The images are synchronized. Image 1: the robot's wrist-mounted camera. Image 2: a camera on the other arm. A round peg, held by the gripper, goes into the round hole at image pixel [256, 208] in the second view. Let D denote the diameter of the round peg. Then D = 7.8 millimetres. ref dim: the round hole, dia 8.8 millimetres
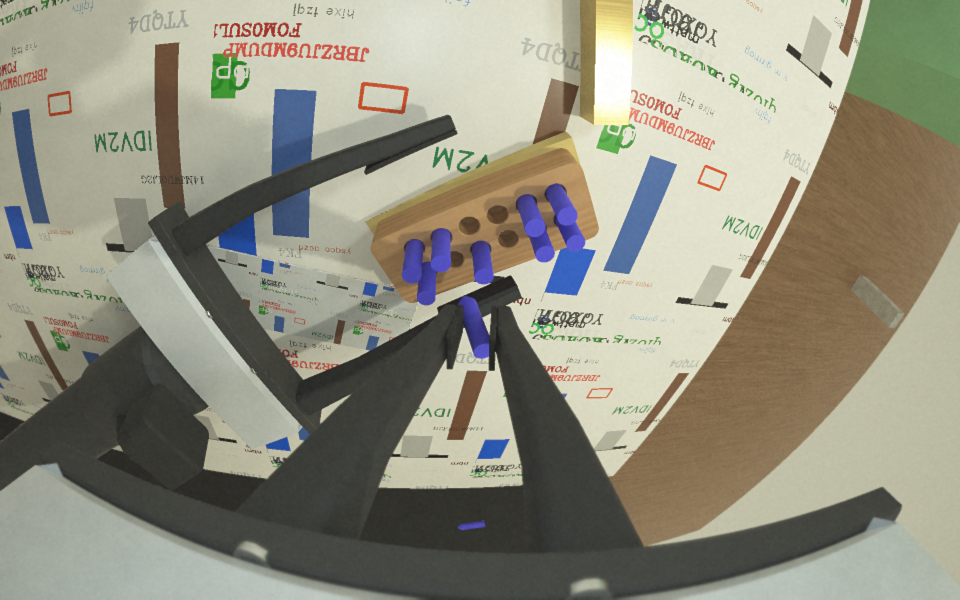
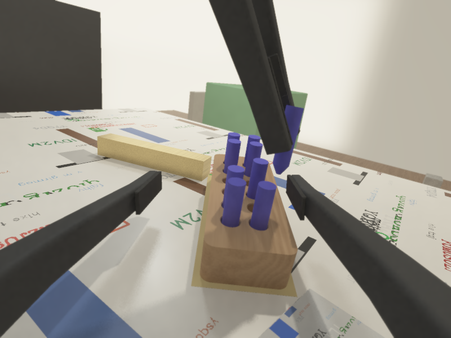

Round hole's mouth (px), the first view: (453, 260)
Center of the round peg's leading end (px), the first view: (464, 297)
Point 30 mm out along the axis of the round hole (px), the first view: (455, 304)
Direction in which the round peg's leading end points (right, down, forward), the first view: [-0.25, -0.61, 0.75]
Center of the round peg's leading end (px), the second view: (278, 173)
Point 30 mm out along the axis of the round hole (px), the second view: (268, 151)
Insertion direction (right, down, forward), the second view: [-0.13, 0.90, 0.42]
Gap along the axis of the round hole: 19.1 mm
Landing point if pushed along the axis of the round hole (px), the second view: (270, 208)
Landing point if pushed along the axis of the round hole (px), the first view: (463, 270)
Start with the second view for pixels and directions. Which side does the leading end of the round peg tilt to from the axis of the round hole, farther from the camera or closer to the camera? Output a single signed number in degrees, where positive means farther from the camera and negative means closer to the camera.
-11
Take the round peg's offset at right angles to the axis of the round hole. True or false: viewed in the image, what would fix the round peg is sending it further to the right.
False
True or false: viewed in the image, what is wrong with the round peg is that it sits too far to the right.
True
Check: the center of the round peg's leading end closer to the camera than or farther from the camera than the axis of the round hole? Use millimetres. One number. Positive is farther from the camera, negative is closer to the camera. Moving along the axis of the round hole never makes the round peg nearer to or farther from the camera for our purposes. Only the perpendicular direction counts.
2.9
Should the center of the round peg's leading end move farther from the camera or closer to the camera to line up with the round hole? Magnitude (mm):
2.9 mm closer
